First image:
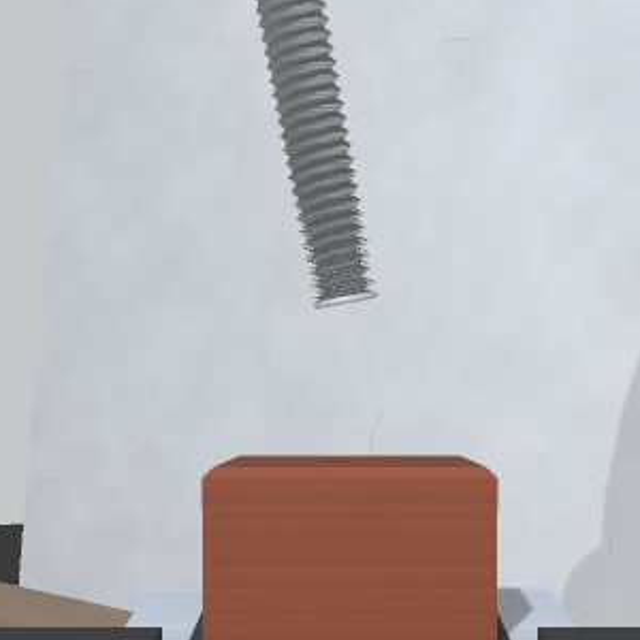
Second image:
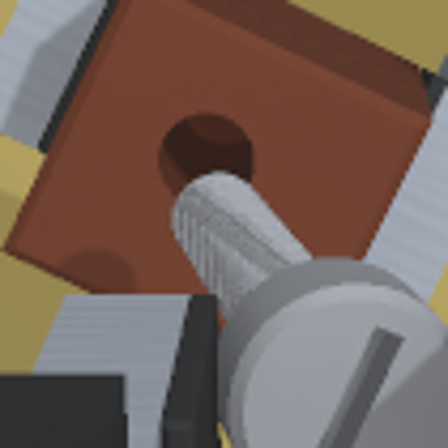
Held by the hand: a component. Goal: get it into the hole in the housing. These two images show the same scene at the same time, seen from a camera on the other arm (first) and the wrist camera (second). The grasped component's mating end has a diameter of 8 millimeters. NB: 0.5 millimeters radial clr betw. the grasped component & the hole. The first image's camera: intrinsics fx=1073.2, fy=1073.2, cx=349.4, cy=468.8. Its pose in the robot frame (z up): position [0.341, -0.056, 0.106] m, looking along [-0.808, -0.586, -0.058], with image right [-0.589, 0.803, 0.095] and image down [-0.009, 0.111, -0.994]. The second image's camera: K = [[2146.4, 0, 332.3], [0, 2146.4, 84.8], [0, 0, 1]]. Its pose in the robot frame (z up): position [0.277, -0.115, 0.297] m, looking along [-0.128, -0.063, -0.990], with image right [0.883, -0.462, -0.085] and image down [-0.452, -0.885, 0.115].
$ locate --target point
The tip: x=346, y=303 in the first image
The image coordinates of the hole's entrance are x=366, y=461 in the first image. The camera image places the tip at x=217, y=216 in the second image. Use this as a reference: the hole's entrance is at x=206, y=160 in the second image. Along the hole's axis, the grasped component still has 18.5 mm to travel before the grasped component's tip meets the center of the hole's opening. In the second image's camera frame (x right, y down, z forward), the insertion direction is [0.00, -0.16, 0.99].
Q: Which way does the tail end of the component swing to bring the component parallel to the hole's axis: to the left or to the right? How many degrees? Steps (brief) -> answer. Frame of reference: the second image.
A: Tip at x=217, y=216
50 mm back along its center line: x=339, y=388
If it were straight, that would be at x=174, y=391
The difference has a component of 164.6 px to the right
At about 16.0 px/mm, that's 164.6 / 16.0 = 10.3 mm
Its tail end leans asin(10.3 / 50) = 12° that way, so its tip points to the left
Final answer: left, 12°
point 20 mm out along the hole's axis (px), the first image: x=366, y=290
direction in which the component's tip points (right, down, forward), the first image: [0.19, 0.97, 0.14]
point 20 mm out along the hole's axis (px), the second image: x=192, y=206
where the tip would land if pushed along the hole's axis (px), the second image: x=227, y=173
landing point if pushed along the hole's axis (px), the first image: x=346, y=461
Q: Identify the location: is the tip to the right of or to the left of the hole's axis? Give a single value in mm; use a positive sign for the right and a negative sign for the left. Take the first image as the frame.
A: -2.3
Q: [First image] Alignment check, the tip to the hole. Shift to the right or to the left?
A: right
